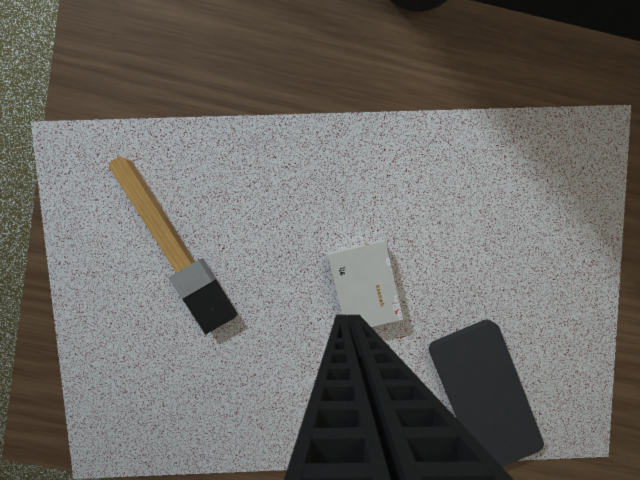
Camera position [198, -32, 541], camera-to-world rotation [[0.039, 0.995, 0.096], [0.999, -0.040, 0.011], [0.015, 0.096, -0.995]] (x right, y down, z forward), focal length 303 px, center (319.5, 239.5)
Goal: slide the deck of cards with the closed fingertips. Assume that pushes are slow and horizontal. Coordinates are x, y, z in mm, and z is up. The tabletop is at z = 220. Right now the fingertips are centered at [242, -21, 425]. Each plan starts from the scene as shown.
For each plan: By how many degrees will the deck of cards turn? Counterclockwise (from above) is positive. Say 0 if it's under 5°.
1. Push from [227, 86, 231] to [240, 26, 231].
16
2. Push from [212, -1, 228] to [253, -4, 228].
8
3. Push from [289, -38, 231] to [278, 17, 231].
0
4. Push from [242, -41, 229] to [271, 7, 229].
-13
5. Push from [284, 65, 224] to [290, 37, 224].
-15
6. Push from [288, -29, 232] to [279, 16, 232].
0
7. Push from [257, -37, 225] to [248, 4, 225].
-26
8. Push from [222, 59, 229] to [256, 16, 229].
29
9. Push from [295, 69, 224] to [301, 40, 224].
-17
